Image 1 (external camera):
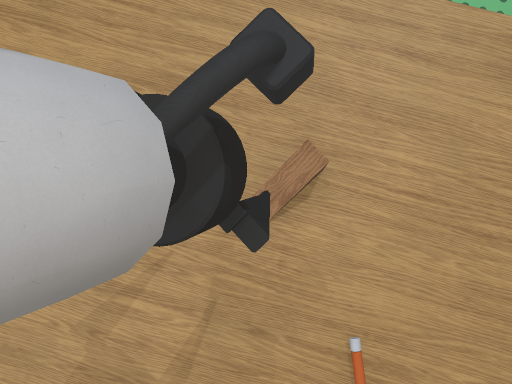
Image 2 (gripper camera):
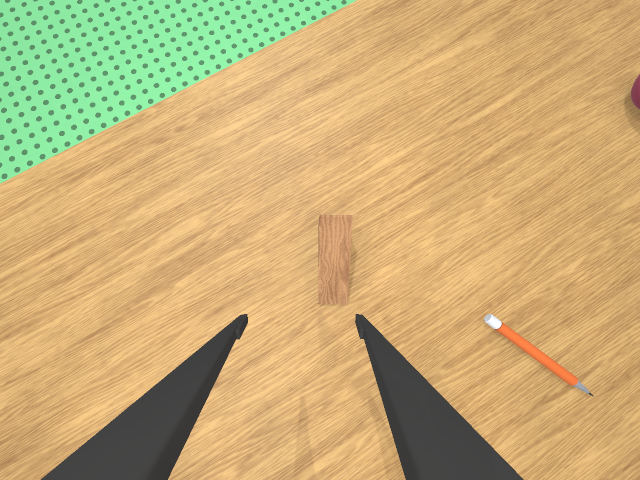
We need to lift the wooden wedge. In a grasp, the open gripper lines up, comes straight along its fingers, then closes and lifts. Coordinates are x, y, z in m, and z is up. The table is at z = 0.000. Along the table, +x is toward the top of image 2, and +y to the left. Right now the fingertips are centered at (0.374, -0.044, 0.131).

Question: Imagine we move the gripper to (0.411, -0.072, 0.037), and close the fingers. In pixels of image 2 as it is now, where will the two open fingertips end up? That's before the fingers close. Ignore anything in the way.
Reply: (304, 260) and (367, 260)

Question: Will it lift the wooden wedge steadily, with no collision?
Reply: No.

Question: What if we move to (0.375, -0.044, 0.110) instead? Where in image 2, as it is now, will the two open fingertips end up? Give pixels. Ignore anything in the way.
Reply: (256, 310) and (350, 310)

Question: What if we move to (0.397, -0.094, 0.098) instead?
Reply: (332, 275) and (416, 276)

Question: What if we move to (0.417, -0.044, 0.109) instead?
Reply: (259, 245) and (348, 245)

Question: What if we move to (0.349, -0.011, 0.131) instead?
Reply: (186, 364) and (297, 363)
